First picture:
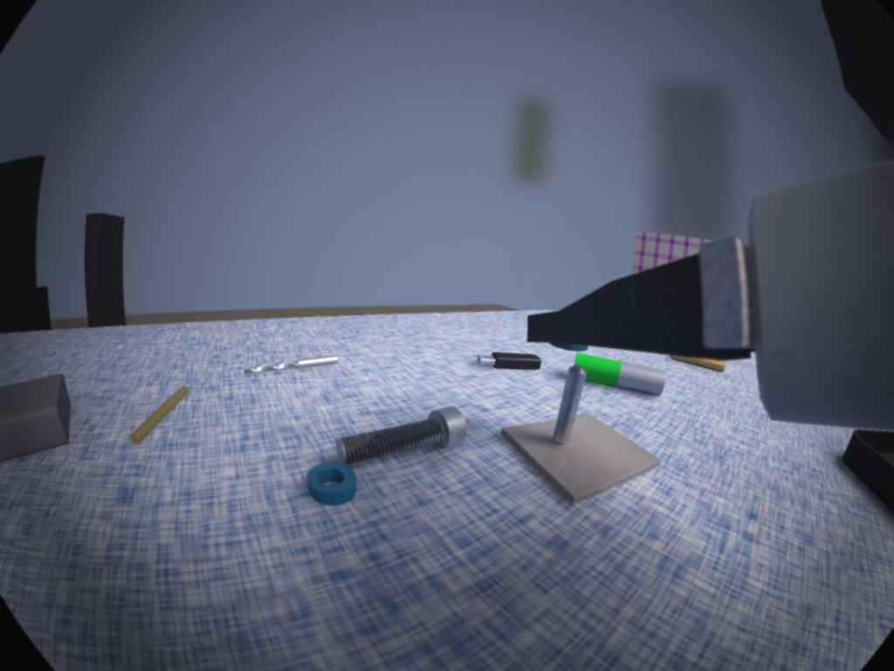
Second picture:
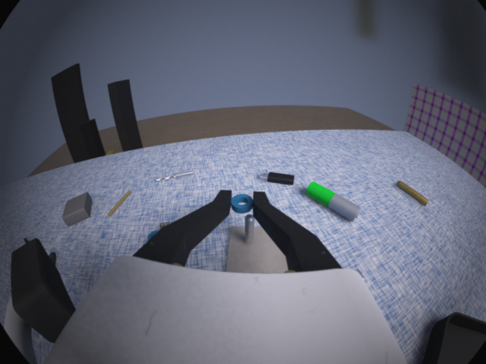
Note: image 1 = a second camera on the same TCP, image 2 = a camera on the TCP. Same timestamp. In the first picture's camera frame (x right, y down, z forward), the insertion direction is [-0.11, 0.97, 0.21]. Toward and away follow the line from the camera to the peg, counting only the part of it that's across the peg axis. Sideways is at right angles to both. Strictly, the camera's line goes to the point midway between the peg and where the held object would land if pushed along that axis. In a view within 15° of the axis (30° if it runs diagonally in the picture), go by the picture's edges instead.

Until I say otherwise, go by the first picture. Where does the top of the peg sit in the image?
(578, 366)
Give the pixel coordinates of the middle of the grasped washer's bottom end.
(567, 345)
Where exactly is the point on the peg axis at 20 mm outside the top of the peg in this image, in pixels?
(588, 315)
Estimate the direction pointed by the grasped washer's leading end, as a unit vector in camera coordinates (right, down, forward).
[-0.11, 0.97, 0.21]
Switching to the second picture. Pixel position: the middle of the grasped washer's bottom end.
(242, 206)
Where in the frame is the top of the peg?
(249, 216)
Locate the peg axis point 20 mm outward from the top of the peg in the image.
(249, 195)
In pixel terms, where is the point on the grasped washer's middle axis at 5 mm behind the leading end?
(241, 201)
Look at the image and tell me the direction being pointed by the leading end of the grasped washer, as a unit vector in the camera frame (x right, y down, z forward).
[0.00, 0.83, 0.56]
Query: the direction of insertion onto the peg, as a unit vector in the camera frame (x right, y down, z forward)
[0.00, 0.83, 0.56]
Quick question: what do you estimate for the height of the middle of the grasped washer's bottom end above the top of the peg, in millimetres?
7.8 mm
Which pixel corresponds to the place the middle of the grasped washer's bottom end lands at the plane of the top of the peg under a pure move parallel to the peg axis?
(242, 213)
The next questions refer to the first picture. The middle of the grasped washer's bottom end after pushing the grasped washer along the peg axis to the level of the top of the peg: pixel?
(564, 365)
